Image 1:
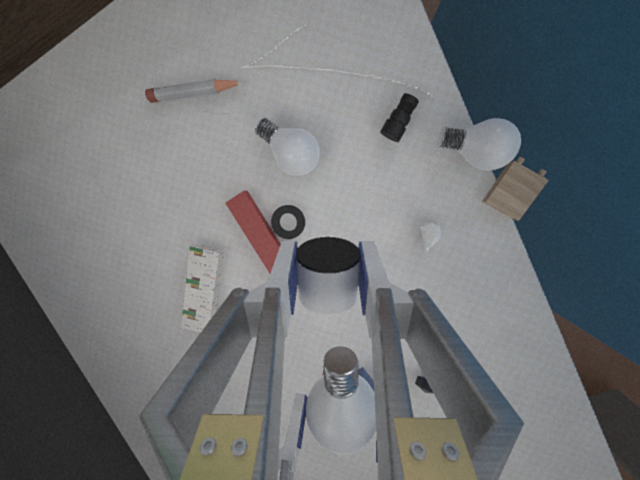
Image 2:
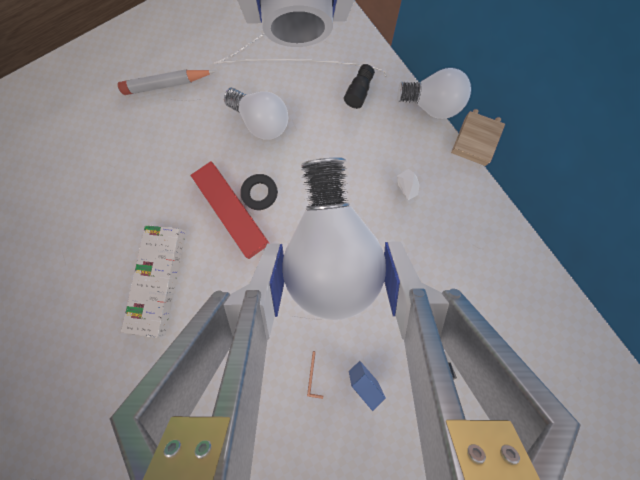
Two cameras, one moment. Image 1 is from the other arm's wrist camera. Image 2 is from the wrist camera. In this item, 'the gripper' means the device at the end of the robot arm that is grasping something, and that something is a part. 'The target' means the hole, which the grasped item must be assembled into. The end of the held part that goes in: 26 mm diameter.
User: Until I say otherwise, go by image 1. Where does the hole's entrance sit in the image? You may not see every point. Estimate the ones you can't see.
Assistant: (327, 293)
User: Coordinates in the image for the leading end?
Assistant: (340, 359)
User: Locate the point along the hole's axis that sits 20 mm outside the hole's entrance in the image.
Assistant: (327, 318)
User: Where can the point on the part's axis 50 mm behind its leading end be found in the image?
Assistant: (341, 401)
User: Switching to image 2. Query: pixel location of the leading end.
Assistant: (323, 161)
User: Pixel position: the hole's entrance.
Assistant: (298, 28)
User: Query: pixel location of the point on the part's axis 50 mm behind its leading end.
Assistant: (332, 250)
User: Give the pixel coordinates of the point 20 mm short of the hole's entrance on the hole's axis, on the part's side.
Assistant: (300, 71)
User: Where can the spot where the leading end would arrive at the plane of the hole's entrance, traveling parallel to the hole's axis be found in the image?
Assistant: (316, 34)
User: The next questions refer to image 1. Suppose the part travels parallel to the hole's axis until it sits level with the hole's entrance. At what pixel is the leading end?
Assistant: (343, 288)
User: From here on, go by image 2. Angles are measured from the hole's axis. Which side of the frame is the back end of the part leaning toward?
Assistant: Right
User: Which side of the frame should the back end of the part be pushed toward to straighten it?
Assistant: Left
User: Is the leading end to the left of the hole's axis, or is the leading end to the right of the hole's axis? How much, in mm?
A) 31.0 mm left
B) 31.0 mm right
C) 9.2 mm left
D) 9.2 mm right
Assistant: D
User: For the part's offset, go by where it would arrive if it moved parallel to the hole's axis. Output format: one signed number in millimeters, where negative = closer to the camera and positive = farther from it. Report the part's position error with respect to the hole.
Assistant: 5.7
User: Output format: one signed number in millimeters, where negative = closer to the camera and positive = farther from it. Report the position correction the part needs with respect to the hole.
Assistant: -5.7
